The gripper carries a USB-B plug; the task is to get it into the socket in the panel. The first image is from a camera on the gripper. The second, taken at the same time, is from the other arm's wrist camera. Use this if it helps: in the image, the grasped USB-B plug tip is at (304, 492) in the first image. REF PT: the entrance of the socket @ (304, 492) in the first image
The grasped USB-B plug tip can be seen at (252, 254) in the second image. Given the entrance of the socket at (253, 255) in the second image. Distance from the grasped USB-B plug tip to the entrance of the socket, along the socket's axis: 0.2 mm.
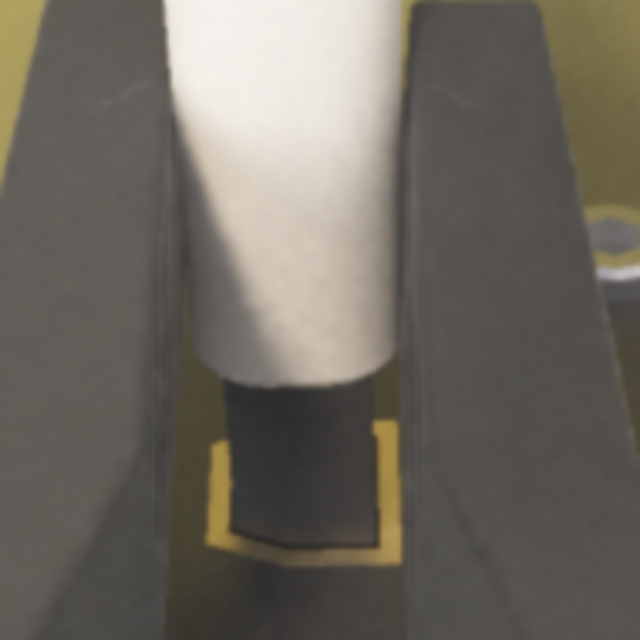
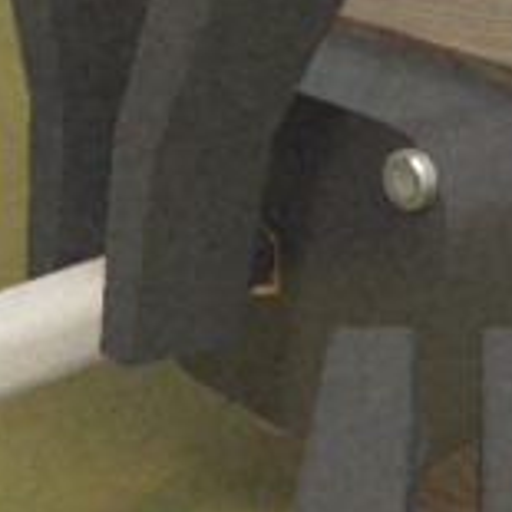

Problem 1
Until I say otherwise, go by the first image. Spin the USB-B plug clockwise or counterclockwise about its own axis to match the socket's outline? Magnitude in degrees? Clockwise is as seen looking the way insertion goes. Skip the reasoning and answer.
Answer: 0°

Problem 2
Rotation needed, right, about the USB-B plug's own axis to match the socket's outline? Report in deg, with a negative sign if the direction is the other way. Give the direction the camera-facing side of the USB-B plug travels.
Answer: 0

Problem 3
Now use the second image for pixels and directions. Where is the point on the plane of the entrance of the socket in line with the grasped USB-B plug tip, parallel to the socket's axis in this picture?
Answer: (253, 254)

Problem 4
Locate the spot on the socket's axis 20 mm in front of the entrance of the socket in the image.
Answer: (133, 298)

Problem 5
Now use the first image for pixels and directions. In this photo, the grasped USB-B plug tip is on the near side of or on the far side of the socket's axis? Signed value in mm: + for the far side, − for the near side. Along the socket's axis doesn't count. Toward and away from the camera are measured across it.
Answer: -0.2

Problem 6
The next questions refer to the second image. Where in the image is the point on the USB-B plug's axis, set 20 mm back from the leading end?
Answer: (132, 297)

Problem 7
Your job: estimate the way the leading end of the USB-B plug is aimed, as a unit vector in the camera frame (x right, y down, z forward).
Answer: [0.66, -0.35, 0.66]

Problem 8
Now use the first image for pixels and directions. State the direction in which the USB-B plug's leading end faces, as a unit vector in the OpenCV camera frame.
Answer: [0.03, 0.79, 0.62]

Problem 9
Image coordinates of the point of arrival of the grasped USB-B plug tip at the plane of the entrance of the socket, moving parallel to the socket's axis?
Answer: (304, 494)

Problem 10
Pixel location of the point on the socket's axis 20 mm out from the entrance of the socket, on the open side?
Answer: (291, 187)
